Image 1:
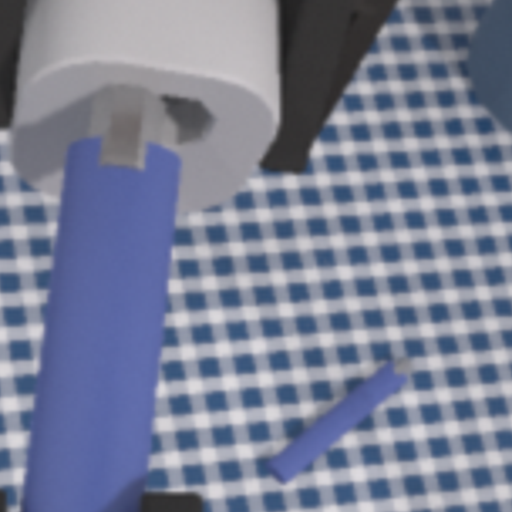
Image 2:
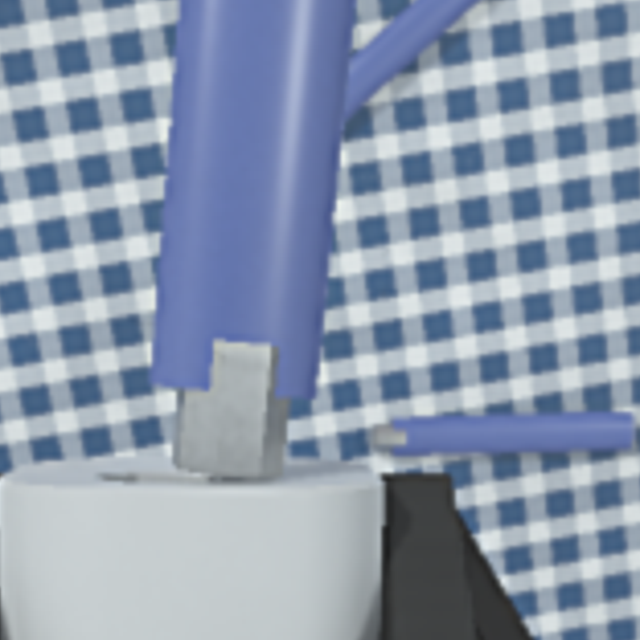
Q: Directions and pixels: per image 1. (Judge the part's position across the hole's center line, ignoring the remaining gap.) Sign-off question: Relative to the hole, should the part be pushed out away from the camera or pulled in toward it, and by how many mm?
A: Out away from the camera, 3.0 mm
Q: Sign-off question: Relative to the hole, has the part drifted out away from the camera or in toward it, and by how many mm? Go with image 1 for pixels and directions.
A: In toward the camera, 3.0 mm
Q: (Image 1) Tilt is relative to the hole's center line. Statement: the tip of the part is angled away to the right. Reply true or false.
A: true
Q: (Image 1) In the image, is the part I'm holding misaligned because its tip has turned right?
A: Yes
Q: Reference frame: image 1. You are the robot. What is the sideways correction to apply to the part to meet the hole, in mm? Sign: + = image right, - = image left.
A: +3.8 mm
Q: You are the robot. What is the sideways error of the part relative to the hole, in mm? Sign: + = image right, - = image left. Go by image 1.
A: -3.8 mm
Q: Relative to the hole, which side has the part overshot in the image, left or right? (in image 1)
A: Left
